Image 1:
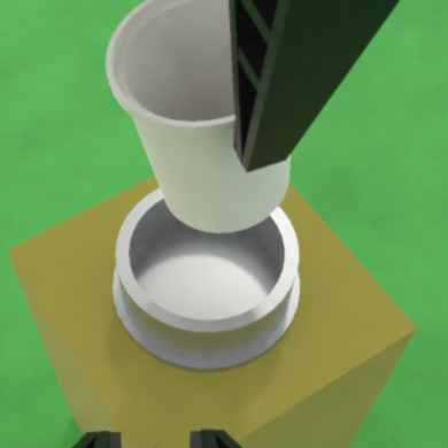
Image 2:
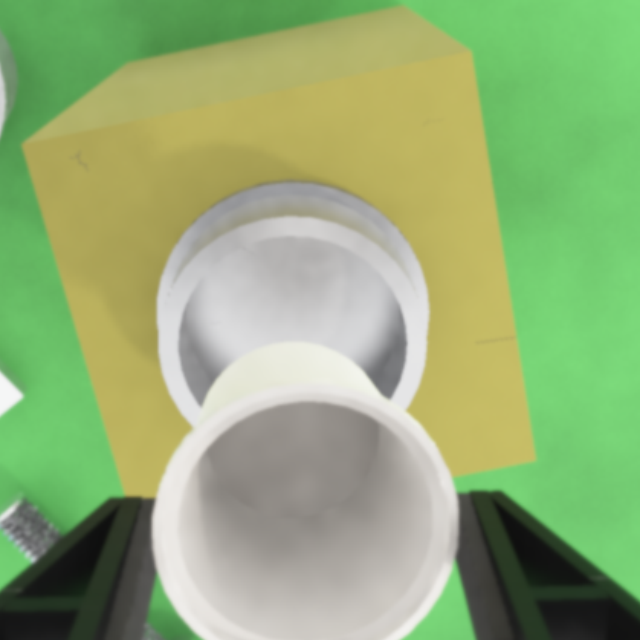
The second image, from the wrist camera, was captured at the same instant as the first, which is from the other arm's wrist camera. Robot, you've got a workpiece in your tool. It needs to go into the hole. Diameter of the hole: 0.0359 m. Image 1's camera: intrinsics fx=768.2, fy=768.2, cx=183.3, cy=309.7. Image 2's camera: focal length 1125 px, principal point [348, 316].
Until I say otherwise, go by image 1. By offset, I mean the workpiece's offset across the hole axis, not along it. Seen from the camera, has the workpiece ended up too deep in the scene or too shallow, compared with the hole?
Too deep
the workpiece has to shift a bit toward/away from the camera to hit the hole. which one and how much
toward, 1.4 mm
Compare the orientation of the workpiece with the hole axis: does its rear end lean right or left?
Left
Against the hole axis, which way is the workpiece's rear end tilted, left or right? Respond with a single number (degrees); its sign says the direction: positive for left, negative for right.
8
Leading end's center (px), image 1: [224, 179]
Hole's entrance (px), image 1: [206, 250]
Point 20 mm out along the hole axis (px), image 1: [208, 198]
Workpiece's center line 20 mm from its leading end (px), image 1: [214, 110]
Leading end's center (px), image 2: [292, 433]
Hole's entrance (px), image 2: [293, 347]
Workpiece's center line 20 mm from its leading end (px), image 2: [300, 484]
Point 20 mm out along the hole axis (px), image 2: [292, 397]
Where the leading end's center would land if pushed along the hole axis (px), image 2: [293, 367]
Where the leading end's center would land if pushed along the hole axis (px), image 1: [220, 245]
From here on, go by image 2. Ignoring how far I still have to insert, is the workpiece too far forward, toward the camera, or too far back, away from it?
It's too far back.
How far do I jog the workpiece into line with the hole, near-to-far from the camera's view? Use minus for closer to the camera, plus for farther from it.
-3.4 mm
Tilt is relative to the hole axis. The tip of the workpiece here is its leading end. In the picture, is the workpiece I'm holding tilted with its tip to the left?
Yes
